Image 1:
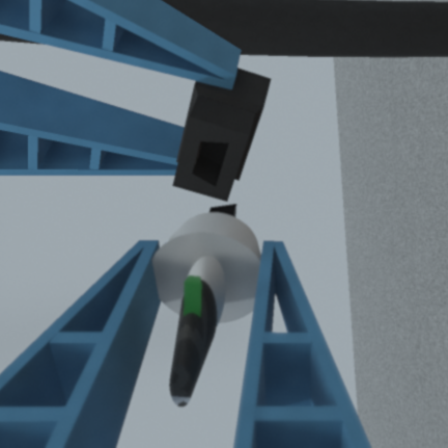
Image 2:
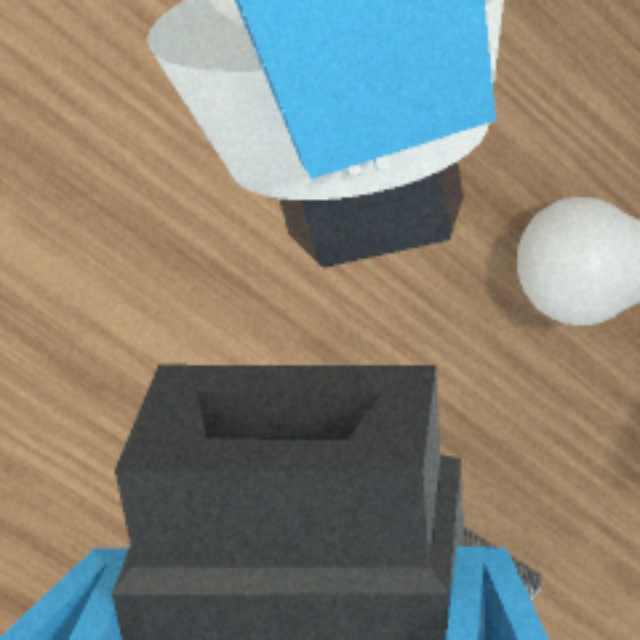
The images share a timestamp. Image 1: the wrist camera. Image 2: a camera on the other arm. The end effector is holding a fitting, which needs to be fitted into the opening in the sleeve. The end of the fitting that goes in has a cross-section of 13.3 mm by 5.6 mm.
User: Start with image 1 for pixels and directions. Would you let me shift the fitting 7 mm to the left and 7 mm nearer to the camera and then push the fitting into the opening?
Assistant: No. Swing the fitting's tail end 8 degrees further from the camera, pivoting on its tip. Roll it 12 degrees clockwise, as seen from its tail end. Then make that move, and guide it straight in.
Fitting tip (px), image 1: (222, 225)
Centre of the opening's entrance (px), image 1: (209, 161)
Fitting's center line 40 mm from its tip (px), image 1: (183, 377)
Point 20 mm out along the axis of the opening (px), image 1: (187, 224)
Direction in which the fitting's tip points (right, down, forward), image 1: [0.01, -0.53, 0.85]
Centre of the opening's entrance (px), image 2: (284, 414)
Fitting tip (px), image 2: (382, 238)
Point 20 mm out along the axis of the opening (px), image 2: (252, 162)
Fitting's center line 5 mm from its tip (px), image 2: (368, 175)
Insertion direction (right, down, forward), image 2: [-0.01, 0.83, 0.56]
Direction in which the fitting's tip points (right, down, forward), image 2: [0.13, 0.82, 0.56]
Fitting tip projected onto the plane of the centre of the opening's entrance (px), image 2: (391, 362)
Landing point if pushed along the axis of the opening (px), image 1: (231, 192)
